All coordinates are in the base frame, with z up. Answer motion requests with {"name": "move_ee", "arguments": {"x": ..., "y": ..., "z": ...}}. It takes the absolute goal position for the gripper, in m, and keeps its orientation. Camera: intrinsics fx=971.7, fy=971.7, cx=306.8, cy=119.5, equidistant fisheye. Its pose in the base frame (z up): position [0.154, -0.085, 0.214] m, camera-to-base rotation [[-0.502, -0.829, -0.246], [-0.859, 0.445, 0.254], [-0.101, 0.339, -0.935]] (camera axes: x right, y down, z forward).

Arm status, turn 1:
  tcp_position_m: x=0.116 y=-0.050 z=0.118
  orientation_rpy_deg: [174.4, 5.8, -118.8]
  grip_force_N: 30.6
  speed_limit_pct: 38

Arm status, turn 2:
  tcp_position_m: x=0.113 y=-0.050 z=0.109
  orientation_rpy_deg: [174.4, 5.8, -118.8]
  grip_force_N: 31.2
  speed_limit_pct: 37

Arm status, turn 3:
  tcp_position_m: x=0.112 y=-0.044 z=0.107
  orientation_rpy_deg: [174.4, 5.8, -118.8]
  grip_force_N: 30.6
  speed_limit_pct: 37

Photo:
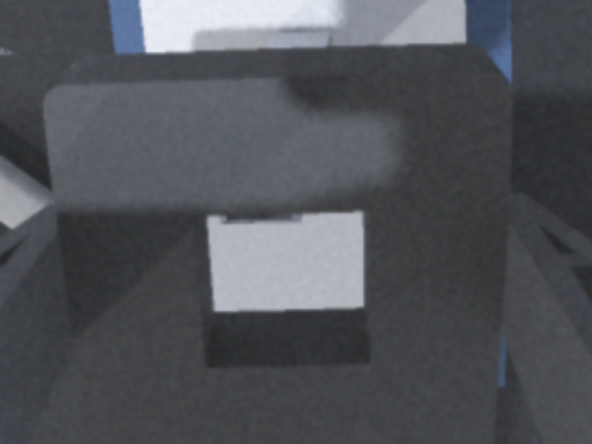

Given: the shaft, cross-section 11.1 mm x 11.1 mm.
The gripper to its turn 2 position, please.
{"name": "move_ee", "arguments": {"x": 0.113, "y": -0.050, "z": 0.109}}
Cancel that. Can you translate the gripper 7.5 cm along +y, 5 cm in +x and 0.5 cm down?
{"name": "move_ee", "arguments": {"x": 0.162, "y": 0.031, "z": 0.102}}
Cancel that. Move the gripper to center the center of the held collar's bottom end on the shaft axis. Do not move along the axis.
{"name": "move_ee", "arguments": {"x": 0.118, "y": -0.042, "z": 0.107}}
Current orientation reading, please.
[174.4, 5.8, -118.8]
